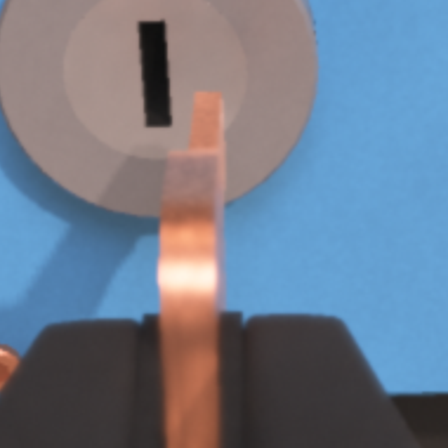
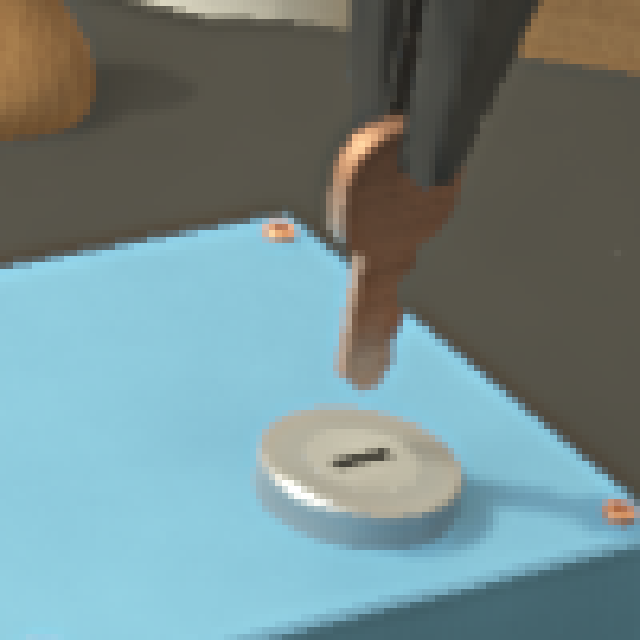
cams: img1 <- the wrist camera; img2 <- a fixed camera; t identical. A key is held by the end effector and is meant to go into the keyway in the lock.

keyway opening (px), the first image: [155, 74]
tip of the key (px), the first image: [211, 133]
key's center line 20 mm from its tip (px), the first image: [202, 243]
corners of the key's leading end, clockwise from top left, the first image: [198, 117], [223, 116], [224, 149], [199, 149]
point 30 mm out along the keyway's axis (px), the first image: [133, 249]
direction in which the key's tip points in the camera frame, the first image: [0.02, -0.46, 0.89]
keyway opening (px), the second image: [362, 458]
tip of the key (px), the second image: [363, 386]
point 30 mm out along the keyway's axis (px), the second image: [402, 253]
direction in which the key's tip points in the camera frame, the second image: [-0.14, 0.85, 0.51]
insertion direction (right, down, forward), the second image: [-0.17, 0.86, 0.48]
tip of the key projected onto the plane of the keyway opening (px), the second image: [353, 438]
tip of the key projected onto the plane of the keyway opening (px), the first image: [213, 94]
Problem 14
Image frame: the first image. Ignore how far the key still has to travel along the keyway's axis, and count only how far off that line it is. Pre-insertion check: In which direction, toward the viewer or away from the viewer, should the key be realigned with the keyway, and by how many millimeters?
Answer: Toward the viewer, 1.3 mm
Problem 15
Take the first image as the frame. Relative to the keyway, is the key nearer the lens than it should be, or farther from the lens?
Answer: Farther
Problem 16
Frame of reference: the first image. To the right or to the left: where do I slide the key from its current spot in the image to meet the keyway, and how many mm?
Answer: To the left, 4.8 mm
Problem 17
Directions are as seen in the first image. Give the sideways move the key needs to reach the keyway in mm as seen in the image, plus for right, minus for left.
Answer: -4.8 mm
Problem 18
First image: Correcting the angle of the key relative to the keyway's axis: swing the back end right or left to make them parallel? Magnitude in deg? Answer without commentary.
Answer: right, 1.1 degrees
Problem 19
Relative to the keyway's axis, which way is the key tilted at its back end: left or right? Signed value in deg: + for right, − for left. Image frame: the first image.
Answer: -1.1
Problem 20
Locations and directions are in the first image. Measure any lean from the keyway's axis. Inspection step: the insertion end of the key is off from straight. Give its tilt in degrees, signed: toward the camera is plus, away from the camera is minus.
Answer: -2.5°
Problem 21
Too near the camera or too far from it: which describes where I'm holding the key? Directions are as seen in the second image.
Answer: Too far from it.
